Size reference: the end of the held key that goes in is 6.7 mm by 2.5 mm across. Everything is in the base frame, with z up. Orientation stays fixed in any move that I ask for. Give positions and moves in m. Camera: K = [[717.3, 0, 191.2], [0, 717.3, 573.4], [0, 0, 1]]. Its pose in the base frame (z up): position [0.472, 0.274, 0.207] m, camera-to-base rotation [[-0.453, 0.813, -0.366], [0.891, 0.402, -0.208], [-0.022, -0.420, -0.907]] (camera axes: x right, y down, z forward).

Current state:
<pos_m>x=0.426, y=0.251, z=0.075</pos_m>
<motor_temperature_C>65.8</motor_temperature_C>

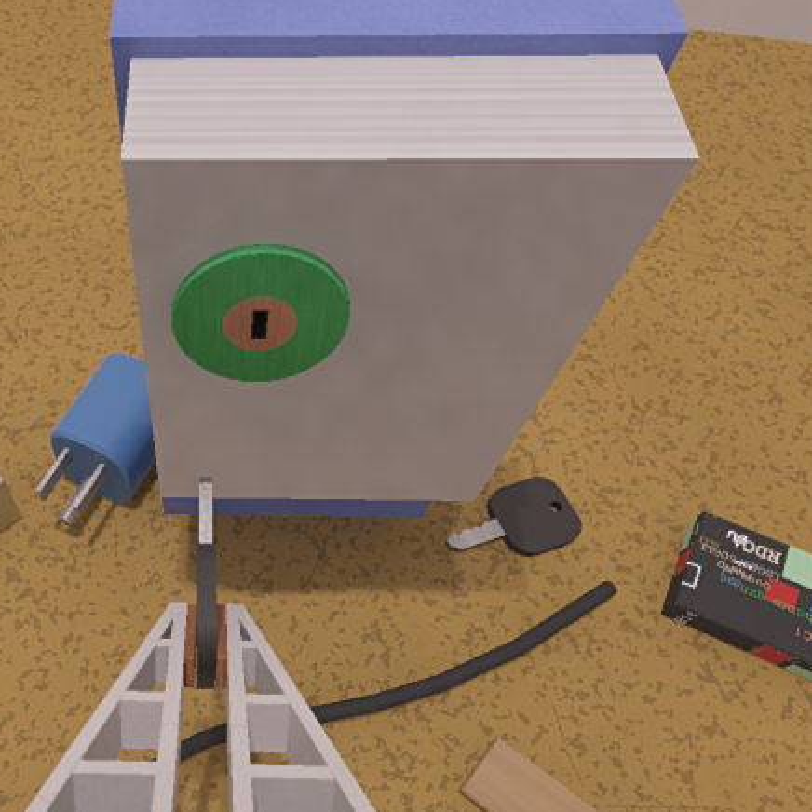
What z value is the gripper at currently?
0.075
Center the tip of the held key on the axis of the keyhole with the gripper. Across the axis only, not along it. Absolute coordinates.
x=0.422, y=0.259, z=0.107
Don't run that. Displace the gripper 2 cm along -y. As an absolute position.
x=0.426, y=0.231, z=0.075
